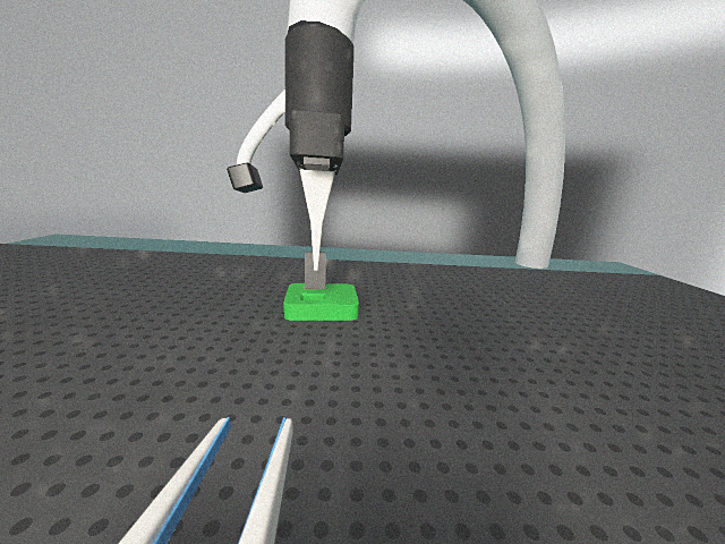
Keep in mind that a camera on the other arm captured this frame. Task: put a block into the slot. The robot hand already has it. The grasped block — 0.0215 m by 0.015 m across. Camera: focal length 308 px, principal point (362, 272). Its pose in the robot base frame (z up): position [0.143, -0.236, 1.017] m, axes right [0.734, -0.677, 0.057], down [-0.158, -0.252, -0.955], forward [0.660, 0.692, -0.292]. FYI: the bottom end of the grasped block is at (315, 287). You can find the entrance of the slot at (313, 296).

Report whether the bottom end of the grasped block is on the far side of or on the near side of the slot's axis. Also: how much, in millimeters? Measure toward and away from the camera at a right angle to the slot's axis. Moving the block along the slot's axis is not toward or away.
Can't tell exactly from this view: probably between 18.0 mm to the near side and 3.0 mm to the near side. I'd look again from closer, or from another side.

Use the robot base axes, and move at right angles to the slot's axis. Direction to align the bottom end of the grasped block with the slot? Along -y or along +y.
+y

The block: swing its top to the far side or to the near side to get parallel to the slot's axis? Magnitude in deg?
Near side, 6 degrees

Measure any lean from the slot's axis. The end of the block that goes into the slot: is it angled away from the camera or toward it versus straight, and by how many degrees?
Toward the camera, 6°

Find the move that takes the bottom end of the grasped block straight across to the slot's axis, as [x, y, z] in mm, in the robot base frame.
[2.2, 6.8, 0.0]
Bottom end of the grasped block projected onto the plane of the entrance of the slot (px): (314, 299)

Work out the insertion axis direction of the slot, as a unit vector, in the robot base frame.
[0.00, 0.00, -1.00]
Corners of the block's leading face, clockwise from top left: (305, 285), (324, 286), (324, 289), (304, 288)
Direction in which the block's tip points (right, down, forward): [-0.05, 0.98, 0.19]

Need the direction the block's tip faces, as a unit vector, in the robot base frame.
[-0.07, -0.09, -0.99]
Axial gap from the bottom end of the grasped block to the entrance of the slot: 13.4 mm
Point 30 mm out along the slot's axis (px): (313, 270)
